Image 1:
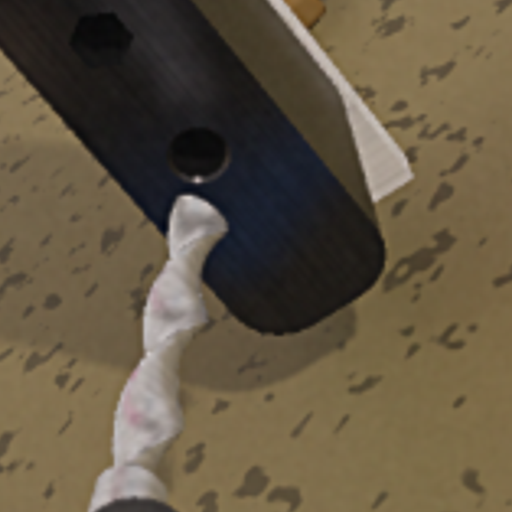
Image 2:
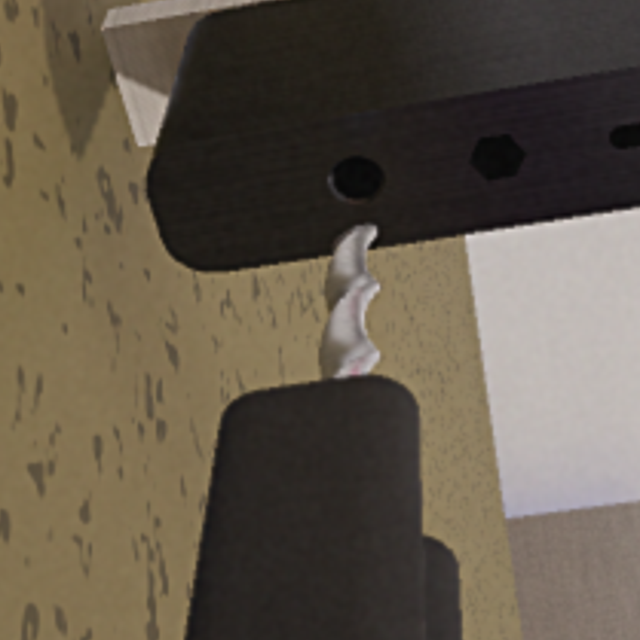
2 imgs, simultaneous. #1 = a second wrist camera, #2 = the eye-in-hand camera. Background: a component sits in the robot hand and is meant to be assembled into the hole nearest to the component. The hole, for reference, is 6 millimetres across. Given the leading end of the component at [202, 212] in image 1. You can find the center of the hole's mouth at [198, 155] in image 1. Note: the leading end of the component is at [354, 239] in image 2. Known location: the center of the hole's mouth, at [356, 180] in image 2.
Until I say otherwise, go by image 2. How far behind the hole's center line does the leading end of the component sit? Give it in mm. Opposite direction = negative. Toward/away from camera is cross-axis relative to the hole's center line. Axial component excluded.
-0.1

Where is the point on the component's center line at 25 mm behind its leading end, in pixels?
[349, 348]

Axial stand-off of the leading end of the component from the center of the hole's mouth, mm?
12.3 mm

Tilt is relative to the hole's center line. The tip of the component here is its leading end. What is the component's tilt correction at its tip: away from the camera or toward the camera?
The tip needs 11° toward the camera.

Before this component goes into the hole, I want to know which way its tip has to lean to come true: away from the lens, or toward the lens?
Toward the lens

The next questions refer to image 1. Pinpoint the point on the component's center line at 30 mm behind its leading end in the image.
[151, 414]

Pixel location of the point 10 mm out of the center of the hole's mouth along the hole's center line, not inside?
[201, 201]

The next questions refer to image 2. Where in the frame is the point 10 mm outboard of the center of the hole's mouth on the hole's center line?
[354, 228]

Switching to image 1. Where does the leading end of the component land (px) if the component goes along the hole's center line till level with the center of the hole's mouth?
[197, 155]

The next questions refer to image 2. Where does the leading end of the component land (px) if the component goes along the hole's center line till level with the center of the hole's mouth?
[357, 179]
